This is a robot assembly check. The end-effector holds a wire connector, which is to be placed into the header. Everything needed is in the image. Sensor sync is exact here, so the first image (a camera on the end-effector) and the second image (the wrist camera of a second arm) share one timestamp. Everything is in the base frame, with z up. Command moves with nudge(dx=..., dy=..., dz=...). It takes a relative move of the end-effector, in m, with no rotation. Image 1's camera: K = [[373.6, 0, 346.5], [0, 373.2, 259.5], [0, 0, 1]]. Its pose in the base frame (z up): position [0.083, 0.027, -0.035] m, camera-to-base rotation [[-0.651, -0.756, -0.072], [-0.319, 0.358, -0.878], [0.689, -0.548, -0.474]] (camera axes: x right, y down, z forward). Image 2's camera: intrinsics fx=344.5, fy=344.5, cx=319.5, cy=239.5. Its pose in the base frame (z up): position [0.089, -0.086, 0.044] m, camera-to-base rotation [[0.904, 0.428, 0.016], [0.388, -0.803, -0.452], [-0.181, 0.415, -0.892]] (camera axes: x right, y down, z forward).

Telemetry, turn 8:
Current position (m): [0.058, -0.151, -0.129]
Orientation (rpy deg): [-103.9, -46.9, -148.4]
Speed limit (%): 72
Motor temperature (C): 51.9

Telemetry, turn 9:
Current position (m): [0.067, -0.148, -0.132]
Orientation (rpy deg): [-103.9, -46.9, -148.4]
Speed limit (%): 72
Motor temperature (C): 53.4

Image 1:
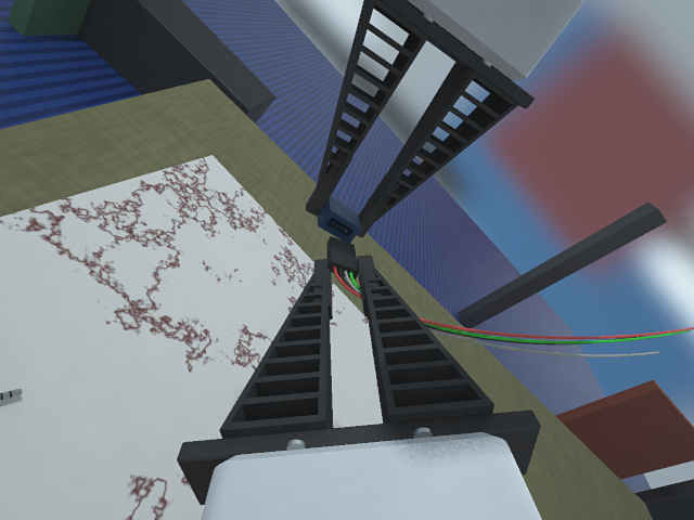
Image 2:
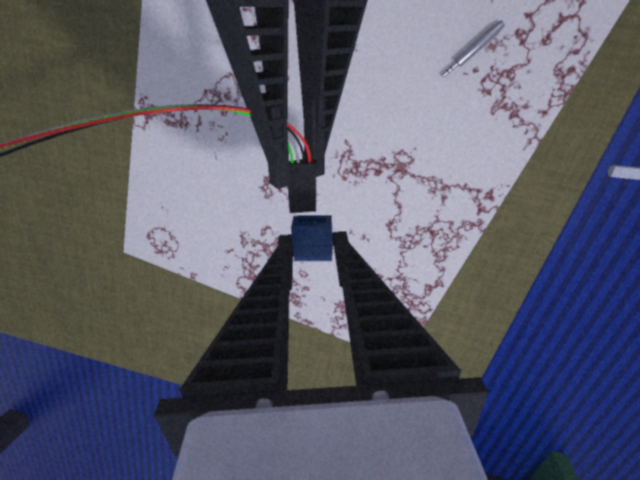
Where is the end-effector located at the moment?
[0.067, -0.148, -0.132]
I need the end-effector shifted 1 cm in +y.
nudge(dx=0.000, dy=0.010, dz=0.000)
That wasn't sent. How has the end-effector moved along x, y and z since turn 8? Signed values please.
[0.009, 0.003, -0.003]
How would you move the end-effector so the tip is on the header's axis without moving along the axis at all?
nudge(dx=0.007, dy=0.002, dz=0.007)
